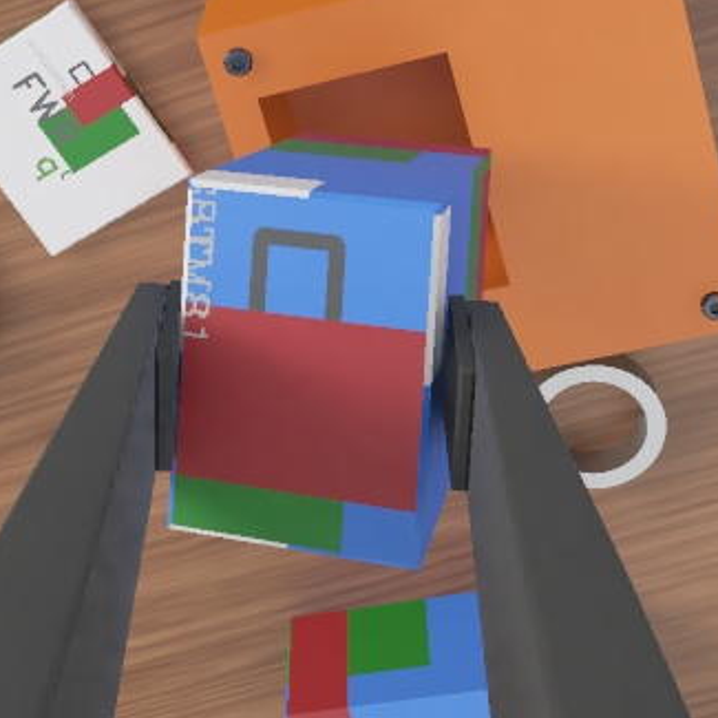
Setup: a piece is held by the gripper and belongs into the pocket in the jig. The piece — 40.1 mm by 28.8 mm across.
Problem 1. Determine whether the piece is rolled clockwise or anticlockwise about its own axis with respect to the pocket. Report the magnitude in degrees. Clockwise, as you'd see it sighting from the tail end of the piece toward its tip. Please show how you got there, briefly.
Across its tip, its midline runs from [303, 259] to [479, 279]
Matched to the pocket, that would run from [305, 284] to [476, 252]
So it's rolled about 17° clockwise
Final answer: 17° clockwise
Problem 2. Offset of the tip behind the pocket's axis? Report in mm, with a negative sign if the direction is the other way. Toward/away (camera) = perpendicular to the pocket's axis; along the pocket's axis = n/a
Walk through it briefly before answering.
Tip at [389, 269], pocket at [384, 192]
Gap along the axis ≈ 18.1 mm
Pushed straight in, it lands at [386, 216]
Its miss has a component of 24.1 px away from the viewer
Scale that way ≈ 5.5 px/mm
Offset = 24.1 / 5.5 = 4.4 mm
Final answer: 4.4
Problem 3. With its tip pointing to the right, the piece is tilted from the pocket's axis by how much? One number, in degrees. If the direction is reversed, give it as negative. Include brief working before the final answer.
Tip at [389, 269]
50 mm back along its center line: [330, 336]
If it were straight, that would be at [401, 463]
The difference has a component of 63.2 px to the left
At about 8.18 px/mm, that's 63.2 / 8.18 = 7.7 mm
Its tail end leans asin(7.7 / 50) = 9° that way, so its tip points to the right
Final answer: 9
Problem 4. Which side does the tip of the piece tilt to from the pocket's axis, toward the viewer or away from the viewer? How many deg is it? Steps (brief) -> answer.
Tip at [389, 269]
50 mm back along its center line: [330, 336]
If it were straight, that would be at [401, 463]
The difference has a component of 113.3 px toward the viewer
At about 7.11 px/mm, that's 113.3 / 7.11 = 15.9 mm
Its tail end leans asin(15.9 / 50) = 19° that way, so its tip points away from the viewer
Final answer: 19° away
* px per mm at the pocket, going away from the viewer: 5.5
